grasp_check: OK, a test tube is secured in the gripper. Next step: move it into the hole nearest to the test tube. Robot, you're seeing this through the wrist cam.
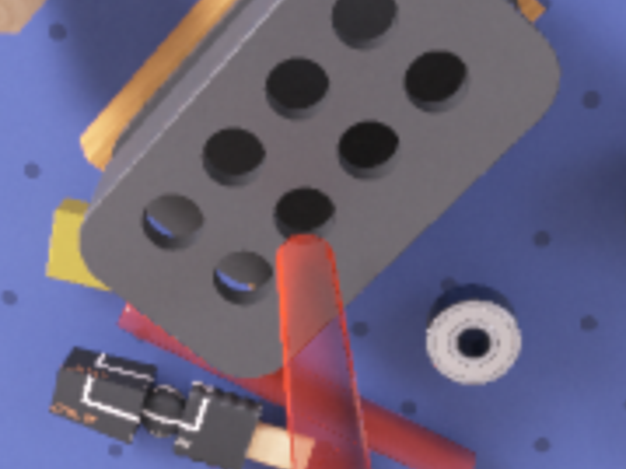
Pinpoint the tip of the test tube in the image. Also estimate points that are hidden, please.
(305, 258)
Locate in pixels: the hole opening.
(304, 216)
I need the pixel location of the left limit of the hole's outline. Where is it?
(273, 216)
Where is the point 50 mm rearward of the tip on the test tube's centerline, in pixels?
(321, 392)
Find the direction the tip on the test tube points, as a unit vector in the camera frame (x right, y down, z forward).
[-0.04, -0.42, 0.91]
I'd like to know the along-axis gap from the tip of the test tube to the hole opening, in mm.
11.2 mm
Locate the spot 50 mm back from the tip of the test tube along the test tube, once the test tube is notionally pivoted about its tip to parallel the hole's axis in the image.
(306, 391)
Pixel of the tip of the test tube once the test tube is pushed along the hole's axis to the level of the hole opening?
(305, 234)
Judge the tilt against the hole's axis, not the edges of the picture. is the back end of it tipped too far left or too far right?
right
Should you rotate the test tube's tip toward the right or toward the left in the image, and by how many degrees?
Toward the right, 3°
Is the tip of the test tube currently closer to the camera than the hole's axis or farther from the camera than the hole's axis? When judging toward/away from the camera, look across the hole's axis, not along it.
Farther
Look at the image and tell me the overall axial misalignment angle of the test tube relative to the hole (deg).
3 degrees
